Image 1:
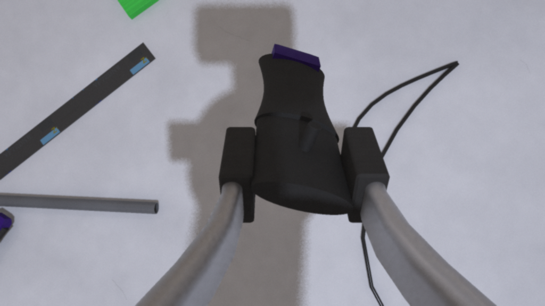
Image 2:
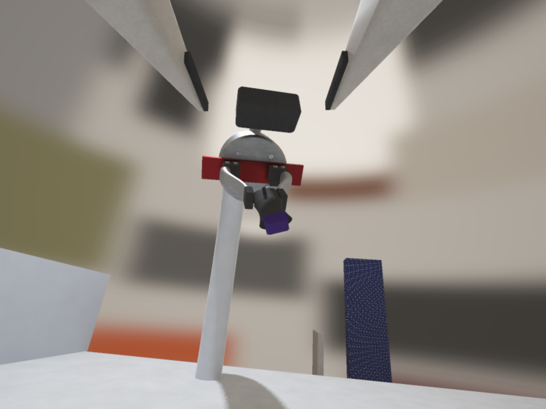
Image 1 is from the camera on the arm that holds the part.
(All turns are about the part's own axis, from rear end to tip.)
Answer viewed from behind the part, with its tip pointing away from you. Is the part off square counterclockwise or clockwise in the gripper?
Clockwise
